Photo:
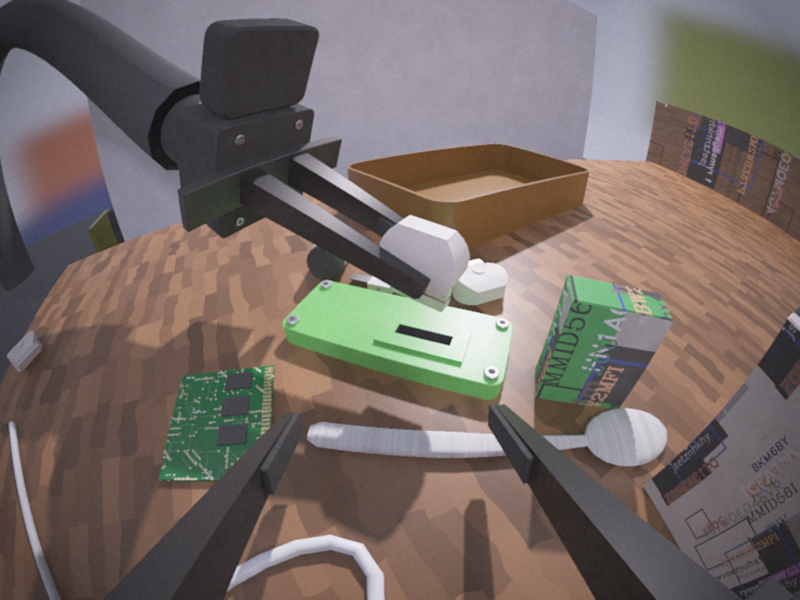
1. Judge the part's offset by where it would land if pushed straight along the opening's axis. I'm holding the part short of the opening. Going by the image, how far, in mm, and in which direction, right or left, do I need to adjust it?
2.8 mm, right

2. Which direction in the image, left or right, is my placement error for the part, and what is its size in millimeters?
Left, 2.8 mm

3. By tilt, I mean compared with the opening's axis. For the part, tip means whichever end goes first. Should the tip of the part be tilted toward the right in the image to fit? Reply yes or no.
yes

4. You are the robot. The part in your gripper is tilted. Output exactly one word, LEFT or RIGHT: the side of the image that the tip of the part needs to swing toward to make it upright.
RIGHT

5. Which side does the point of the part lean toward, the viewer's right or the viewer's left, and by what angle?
The viewer's left, 5°

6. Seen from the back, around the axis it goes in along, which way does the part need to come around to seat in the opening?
Counterclockwise

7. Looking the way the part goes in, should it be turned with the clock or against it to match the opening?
Against it

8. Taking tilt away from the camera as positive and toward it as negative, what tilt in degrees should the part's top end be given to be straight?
+3°

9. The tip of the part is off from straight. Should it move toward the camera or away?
toward

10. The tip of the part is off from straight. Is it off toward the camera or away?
away
